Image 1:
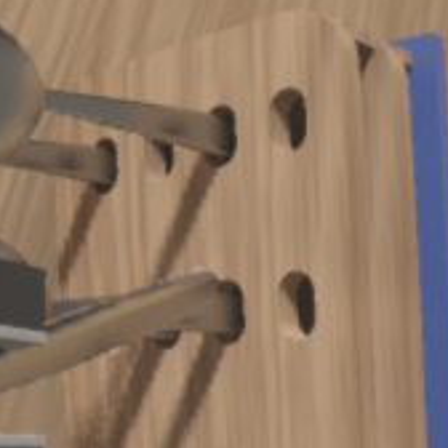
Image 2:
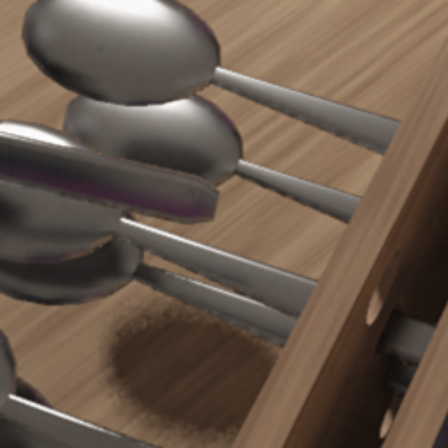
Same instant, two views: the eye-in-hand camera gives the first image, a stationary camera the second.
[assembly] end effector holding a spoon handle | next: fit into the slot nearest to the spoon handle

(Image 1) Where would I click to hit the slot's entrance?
[296, 305]
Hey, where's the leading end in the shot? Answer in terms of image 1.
[210, 287]
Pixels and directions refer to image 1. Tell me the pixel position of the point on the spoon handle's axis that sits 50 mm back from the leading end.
[16, 361]
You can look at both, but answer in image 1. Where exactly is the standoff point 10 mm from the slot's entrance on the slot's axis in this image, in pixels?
[264, 304]
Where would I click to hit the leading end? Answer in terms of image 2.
[216, 206]
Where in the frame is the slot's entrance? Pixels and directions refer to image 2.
[347, 272]
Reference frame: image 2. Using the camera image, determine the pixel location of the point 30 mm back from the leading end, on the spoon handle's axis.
[37, 165]
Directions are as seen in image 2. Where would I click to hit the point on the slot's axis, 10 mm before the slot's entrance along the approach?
[291, 251]
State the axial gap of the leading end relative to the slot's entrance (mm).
25.0 mm
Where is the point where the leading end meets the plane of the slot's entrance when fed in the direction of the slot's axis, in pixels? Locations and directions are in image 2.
[354, 257]
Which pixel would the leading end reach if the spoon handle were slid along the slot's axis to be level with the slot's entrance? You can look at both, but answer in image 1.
[297, 291]
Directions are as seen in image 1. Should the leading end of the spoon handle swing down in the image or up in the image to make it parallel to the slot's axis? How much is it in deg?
down, 12°
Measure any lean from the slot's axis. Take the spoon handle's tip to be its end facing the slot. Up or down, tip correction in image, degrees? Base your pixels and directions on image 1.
Down 12°
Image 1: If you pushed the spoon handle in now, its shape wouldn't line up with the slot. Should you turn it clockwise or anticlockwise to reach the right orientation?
Turn it anticlockwise.
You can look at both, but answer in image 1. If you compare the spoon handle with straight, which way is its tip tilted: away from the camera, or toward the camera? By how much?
Away from the camera, 11 degrees
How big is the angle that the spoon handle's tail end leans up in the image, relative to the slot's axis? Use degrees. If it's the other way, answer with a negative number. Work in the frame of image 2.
-8
